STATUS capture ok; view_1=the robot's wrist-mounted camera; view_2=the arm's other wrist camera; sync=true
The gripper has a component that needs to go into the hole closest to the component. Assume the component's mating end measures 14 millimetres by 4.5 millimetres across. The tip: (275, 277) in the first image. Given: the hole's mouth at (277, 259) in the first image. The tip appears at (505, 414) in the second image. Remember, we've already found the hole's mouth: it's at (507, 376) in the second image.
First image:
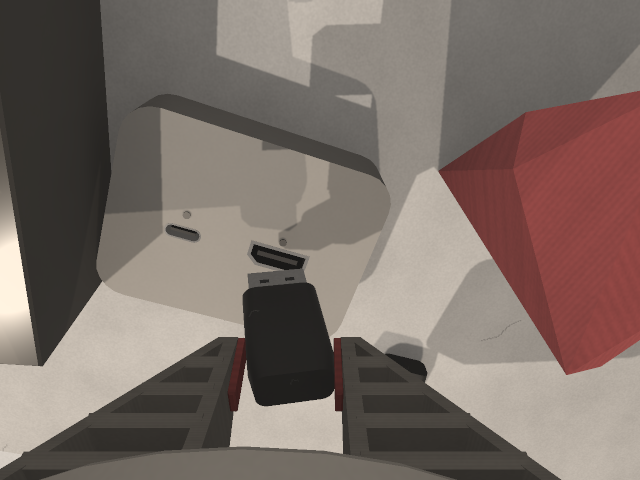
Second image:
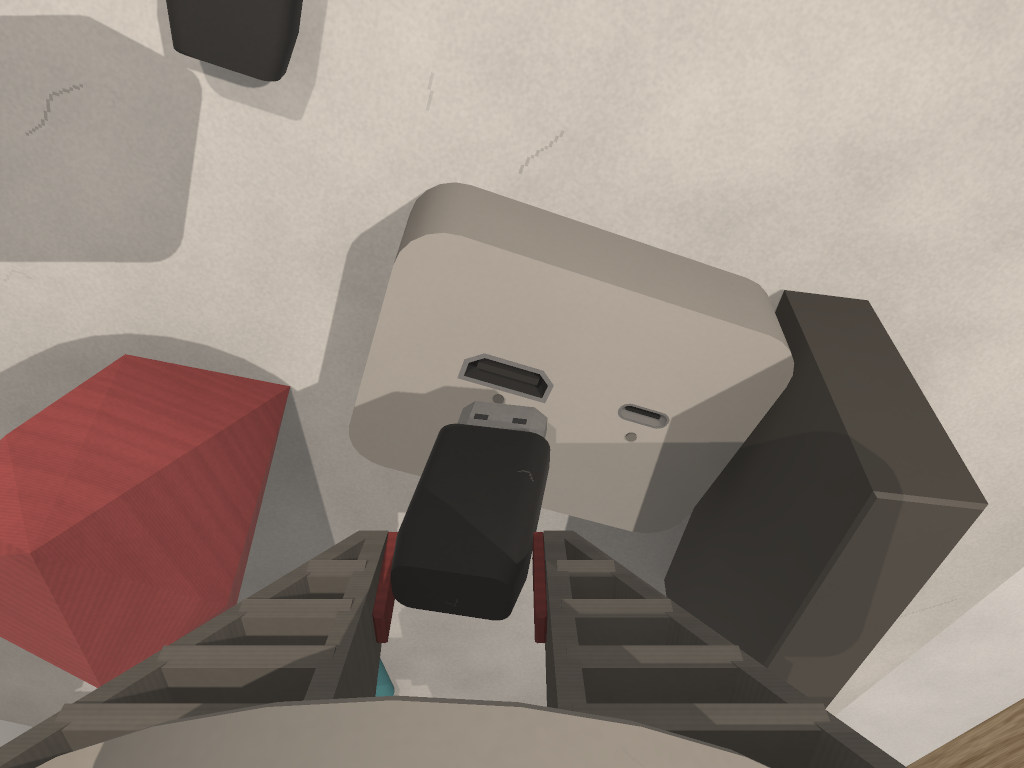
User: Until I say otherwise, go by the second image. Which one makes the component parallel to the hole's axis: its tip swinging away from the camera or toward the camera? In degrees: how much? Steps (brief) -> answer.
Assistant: If it were straight, the component would be seen about 42° from end-on
It's seen about 39° from end-on
Its back end leans 42 - 39 = 3° toward the camera, so its tip points away from the camera
So: 3 degrees toward

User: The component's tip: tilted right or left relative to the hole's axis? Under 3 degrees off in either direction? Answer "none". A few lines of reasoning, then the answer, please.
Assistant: Tip at (505, 414)
30 mm back along its center line: (463, 550)
If it were straight, that would be at (494, 565)
The difference has a component of 31.1 px left
At about 7.56 px/mm, that's 31.1 / 7.56 = 4.1 mm
Its back end leans asin(4.1 / 30) = 8° that way, so its tip points right
So: right

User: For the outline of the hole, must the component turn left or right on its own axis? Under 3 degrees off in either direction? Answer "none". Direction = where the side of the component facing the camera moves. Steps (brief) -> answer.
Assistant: Across its tip, its midline runs from (463, 409) to (547, 418)
Matched to the hole, that would run from (465, 398) to (544, 429)
So it's rolled about 19° left
So: right

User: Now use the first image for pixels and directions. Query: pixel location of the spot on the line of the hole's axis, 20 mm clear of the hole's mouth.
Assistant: (274, 299)

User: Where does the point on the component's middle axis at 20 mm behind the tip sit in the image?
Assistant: (284, 329)

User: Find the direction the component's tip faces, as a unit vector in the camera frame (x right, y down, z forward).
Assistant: [-0.17, -0.50, 0.85]

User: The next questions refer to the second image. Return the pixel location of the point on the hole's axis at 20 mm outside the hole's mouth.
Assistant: (501, 458)

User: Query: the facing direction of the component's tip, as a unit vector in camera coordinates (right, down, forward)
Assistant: [0.17, -0.56, 0.81]

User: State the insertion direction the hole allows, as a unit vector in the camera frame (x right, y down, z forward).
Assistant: [0.04, -0.64, 0.77]

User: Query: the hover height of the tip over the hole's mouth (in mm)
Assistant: 9.9

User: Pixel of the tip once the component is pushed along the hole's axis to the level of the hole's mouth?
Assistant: (507, 376)

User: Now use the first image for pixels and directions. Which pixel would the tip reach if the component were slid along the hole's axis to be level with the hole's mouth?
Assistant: (277, 259)
